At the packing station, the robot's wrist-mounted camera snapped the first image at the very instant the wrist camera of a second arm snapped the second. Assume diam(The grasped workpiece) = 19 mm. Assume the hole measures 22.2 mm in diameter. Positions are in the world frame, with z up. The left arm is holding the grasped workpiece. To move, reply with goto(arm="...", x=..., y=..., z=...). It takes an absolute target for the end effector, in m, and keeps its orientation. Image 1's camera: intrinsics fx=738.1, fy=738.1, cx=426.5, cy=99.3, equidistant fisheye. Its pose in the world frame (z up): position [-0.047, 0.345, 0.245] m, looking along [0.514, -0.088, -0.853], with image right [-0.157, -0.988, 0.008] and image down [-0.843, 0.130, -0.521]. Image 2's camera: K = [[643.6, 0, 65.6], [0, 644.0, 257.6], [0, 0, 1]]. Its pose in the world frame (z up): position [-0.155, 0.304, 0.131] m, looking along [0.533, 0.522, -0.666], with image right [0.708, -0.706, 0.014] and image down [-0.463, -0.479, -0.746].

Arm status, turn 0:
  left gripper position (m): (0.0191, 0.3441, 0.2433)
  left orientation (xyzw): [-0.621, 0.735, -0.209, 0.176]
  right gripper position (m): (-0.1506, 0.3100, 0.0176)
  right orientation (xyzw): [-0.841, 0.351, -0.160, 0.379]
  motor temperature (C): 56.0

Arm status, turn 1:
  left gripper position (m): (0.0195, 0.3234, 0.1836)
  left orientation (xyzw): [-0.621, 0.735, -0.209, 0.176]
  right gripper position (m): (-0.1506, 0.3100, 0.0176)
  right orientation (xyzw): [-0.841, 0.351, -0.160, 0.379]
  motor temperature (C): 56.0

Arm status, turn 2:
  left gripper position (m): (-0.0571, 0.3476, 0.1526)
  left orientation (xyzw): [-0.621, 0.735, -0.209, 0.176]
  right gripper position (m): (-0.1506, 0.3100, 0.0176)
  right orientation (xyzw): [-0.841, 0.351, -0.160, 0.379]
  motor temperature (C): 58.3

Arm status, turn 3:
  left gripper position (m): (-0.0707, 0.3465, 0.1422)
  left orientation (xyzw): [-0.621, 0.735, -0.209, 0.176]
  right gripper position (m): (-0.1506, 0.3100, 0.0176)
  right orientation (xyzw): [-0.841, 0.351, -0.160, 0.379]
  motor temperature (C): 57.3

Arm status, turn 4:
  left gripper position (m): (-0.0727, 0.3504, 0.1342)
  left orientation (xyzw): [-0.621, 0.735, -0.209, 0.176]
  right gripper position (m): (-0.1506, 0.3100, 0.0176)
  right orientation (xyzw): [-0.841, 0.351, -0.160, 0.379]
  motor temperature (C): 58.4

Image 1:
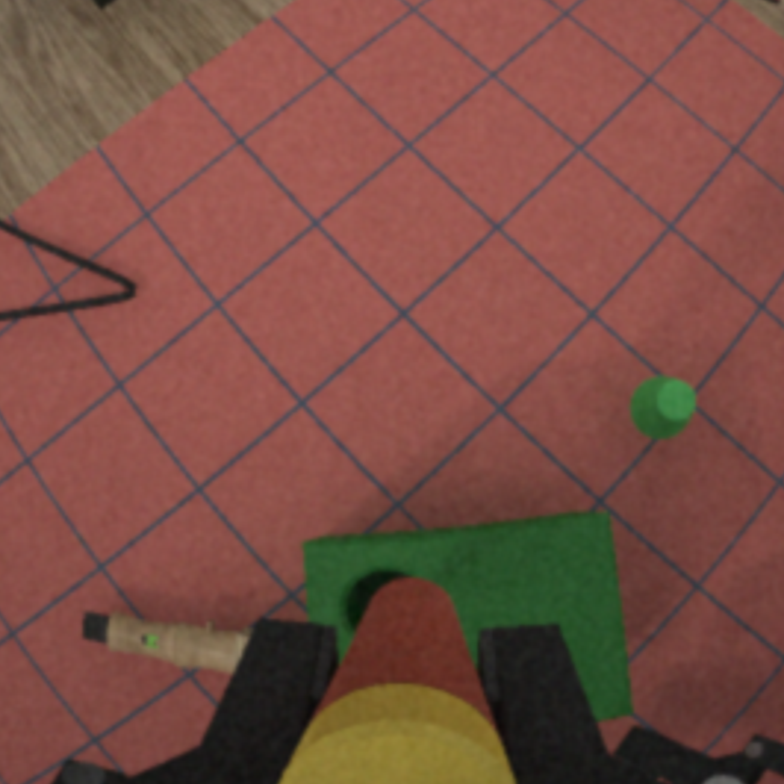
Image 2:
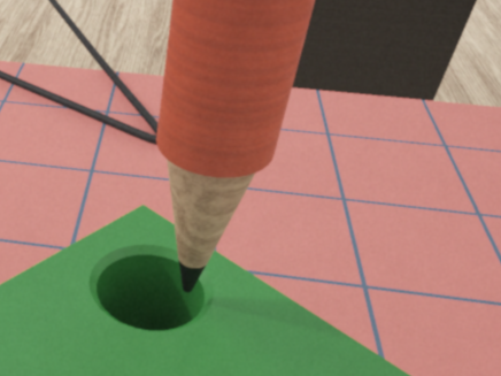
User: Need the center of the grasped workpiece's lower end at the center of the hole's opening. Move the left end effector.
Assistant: goto(arm="left", x=-0.0751, y=0.3575, z=0.1321)
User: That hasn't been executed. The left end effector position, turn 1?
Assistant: (0.0195, 0.3234, 0.1836)
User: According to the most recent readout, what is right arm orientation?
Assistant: [-0.841, 0.351, -0.160, 0.379]
